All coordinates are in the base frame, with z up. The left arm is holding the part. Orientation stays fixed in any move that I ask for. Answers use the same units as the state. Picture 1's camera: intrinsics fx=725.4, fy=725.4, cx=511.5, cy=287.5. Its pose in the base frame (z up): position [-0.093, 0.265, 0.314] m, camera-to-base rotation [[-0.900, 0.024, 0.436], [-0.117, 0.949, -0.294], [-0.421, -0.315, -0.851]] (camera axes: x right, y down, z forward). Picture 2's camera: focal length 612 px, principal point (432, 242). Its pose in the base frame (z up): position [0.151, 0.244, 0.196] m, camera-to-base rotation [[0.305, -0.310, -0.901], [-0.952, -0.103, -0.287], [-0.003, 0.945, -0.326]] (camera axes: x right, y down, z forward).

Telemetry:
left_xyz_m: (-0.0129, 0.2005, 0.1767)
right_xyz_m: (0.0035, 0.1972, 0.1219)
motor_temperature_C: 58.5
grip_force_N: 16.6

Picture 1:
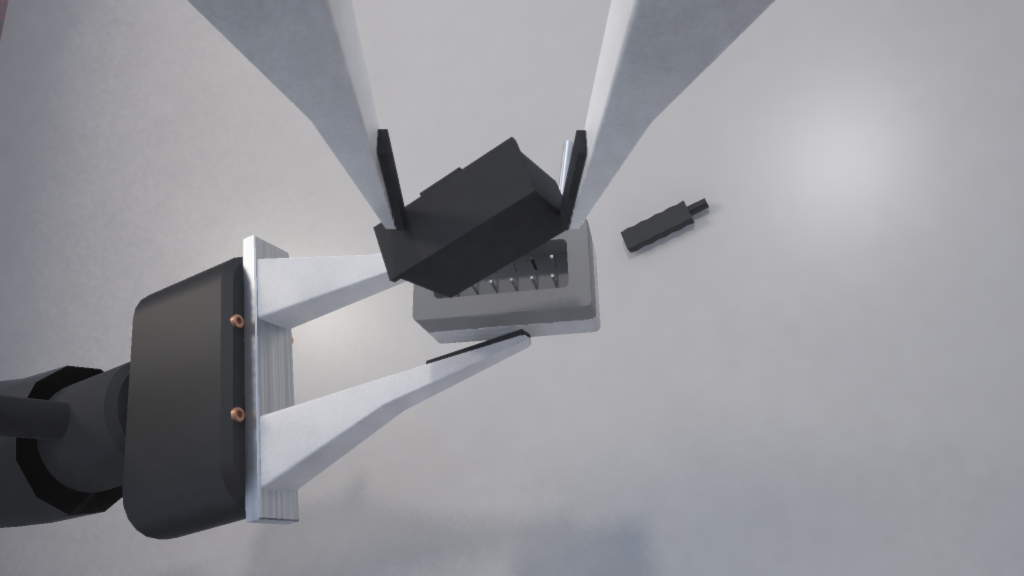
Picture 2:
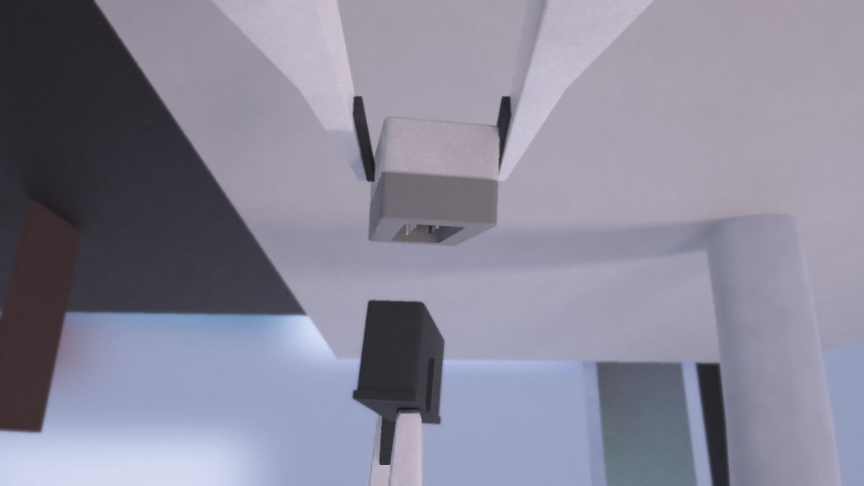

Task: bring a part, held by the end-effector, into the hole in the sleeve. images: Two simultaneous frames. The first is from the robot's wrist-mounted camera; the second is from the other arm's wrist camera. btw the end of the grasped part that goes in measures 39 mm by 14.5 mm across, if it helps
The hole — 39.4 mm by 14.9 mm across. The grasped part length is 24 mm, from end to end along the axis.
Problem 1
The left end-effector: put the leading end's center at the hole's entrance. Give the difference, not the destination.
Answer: (0.0111, -0.0005, -0.0220)
